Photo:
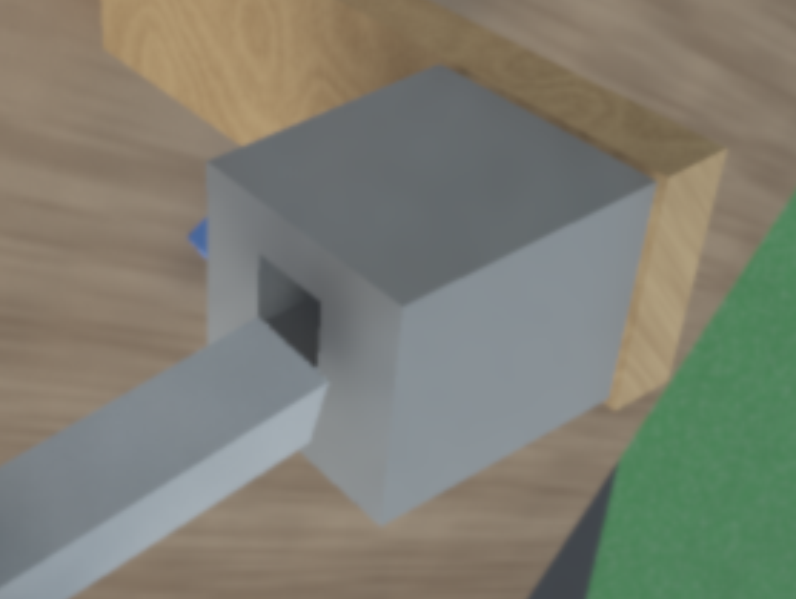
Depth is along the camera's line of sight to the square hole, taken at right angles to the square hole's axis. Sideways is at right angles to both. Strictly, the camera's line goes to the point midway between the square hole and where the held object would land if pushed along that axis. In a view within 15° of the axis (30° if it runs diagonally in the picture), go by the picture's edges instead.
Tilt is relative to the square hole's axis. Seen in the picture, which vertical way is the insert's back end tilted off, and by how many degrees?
Down, 4°

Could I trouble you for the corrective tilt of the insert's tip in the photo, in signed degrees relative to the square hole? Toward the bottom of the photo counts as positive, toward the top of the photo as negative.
+4°

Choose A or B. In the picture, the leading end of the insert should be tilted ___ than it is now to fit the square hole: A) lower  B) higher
A

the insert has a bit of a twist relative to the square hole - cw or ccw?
cw

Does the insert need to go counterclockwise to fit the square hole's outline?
Yes

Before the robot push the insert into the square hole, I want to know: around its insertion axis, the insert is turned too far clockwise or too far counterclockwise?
Too far clockwise

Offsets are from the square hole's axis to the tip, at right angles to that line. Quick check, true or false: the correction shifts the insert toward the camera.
False

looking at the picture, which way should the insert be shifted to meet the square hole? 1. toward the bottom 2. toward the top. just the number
2

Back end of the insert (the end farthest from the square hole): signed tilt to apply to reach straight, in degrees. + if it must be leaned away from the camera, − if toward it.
4°

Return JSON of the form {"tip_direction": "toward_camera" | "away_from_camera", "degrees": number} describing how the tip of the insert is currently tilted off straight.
{"tip_direction": "away_from_camera", "degrees": 4}
